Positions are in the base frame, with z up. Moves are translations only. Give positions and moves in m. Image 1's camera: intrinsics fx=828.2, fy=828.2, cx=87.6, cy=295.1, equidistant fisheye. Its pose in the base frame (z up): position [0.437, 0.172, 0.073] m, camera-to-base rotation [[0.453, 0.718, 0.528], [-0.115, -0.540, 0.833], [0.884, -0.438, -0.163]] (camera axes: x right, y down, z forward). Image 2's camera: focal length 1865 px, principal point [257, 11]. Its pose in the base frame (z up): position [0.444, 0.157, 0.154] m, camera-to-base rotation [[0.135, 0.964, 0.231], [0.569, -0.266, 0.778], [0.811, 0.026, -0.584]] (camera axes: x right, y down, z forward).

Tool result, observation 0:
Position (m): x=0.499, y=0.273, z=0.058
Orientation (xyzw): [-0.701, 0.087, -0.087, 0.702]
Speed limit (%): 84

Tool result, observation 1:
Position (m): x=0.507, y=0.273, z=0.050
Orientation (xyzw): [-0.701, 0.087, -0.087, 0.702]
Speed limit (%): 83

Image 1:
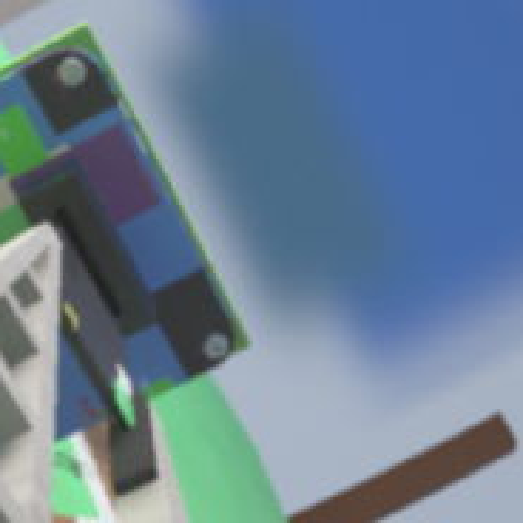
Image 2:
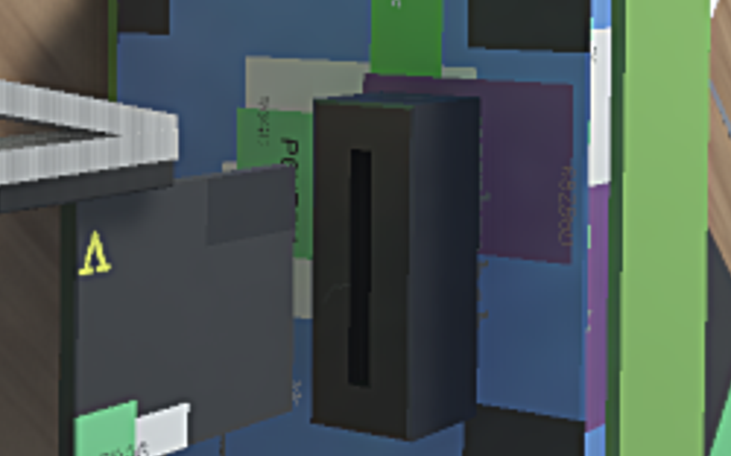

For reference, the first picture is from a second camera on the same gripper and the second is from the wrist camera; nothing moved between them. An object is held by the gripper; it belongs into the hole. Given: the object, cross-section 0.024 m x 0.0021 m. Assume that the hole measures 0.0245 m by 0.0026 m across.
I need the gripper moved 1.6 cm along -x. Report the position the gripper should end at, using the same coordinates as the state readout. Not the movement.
x=0.491, y=0.273, z=0.050
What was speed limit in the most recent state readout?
83%
